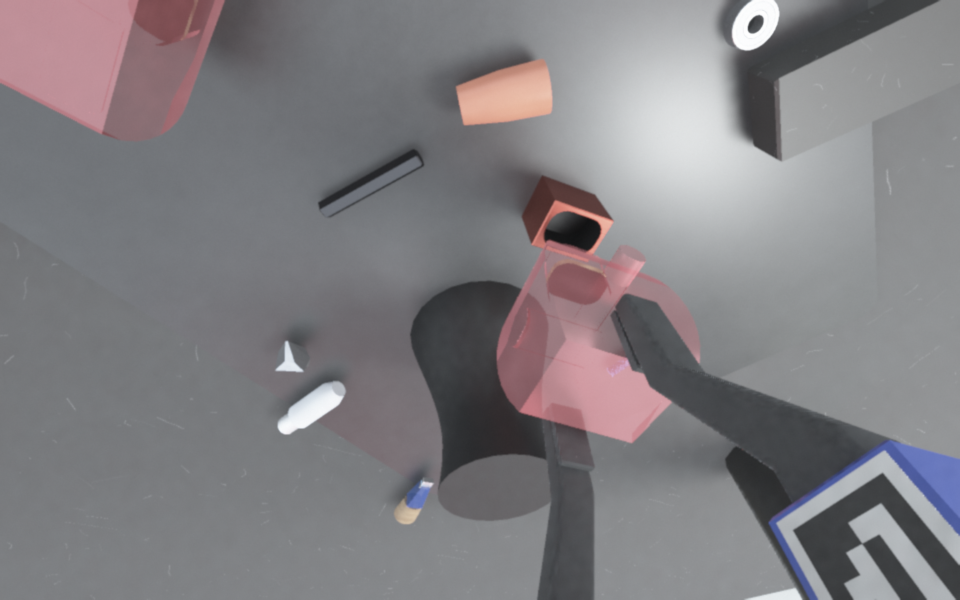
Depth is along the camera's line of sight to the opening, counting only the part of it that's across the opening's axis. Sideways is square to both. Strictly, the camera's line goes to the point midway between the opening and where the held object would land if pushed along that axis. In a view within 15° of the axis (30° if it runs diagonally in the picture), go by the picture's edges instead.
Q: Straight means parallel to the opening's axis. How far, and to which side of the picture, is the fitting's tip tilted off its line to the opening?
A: 6.5° to the right
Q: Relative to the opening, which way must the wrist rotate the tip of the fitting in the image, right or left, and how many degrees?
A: Left, 6.5 degrees
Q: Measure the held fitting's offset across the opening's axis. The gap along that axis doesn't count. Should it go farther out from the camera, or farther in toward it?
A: Farther in toward the camera, 1 mm.
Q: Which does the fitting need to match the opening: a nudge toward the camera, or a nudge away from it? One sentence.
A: It needs a nudge toward the camera.
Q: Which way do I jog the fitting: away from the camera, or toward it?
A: toward
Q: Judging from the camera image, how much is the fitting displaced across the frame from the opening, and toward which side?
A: 5 mm toward the left
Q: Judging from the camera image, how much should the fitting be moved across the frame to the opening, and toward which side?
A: 5 mm toward the right
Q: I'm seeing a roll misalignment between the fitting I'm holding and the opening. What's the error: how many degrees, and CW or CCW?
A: 2.2° CCW
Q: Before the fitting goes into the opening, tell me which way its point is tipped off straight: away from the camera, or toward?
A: Away
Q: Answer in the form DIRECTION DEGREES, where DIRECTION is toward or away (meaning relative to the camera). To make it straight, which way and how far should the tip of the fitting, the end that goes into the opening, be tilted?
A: toward 5.6
